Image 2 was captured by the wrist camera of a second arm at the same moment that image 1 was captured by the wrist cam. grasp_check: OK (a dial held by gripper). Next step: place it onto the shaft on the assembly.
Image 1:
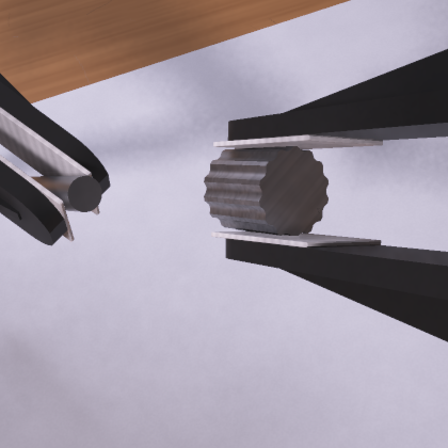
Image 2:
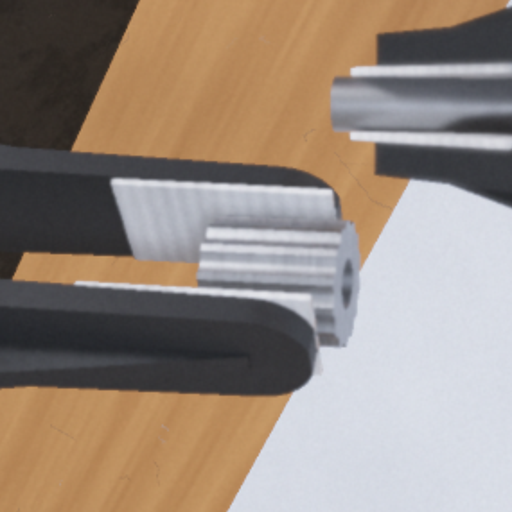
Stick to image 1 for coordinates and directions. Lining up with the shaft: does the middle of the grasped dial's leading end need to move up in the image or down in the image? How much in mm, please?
2 mm down

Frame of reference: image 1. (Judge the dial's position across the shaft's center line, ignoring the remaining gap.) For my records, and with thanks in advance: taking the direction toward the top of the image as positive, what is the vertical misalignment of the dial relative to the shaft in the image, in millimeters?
+2 mm

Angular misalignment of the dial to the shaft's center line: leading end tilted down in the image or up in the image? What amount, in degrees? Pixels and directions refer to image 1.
2° up

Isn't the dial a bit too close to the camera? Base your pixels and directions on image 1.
No

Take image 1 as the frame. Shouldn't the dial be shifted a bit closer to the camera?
Yes

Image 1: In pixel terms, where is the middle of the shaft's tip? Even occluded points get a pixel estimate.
[85, 194]

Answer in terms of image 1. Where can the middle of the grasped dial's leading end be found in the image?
[238, 188]

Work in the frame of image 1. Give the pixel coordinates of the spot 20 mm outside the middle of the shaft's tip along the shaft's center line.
[135, 196]

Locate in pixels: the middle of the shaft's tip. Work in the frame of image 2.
[335, 103]

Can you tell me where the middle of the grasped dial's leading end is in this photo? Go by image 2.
[347, 283]

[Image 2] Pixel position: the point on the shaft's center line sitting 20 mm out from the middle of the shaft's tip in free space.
[172, 100]

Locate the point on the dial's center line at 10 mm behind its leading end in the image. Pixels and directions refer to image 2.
[275, 280]

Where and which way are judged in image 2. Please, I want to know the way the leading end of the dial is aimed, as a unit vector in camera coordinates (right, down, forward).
[0.99, 0.02, -0.15]

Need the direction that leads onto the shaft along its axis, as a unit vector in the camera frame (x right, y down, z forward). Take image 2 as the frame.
[0.99, 0.01, -0.12]

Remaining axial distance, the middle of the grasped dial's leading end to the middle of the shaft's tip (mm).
2 mm

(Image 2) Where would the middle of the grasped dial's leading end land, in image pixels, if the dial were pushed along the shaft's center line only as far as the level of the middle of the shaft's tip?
[363, 284]

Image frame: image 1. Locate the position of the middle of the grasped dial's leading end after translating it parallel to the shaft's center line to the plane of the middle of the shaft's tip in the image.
[232, 188]
